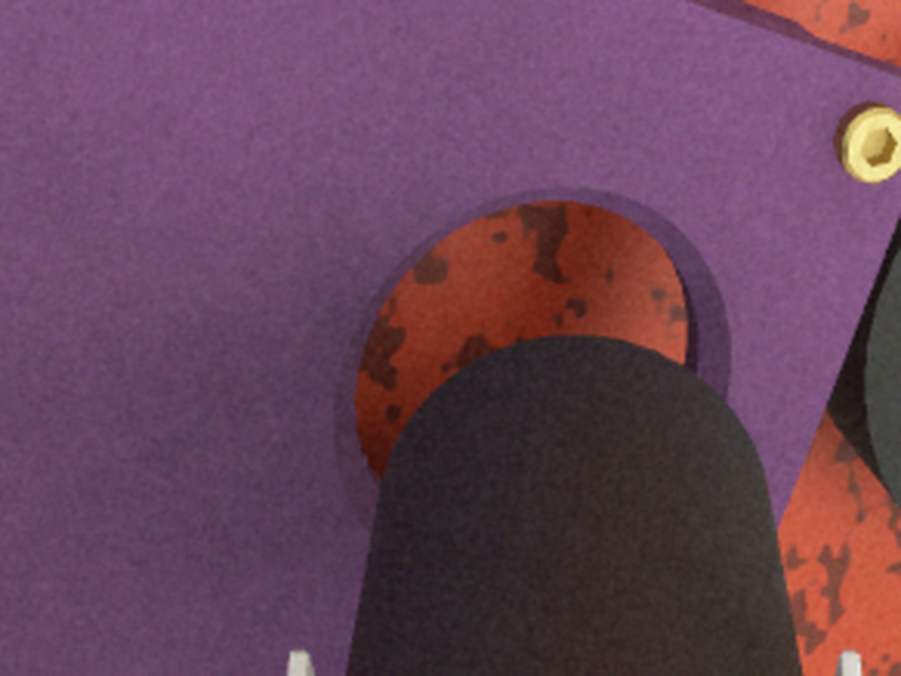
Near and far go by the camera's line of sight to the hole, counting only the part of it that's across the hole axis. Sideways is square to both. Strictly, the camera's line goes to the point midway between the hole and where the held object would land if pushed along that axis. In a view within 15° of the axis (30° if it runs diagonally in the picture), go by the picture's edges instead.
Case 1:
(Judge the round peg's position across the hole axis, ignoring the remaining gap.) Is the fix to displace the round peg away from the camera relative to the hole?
No
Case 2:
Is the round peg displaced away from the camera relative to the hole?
Yes
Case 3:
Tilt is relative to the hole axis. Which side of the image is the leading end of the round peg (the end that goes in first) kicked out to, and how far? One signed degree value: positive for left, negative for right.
-15.8°
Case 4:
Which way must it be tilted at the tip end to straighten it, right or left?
left
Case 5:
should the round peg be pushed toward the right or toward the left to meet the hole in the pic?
toward the right
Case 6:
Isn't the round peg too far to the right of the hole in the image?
No
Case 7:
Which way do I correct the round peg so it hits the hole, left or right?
right
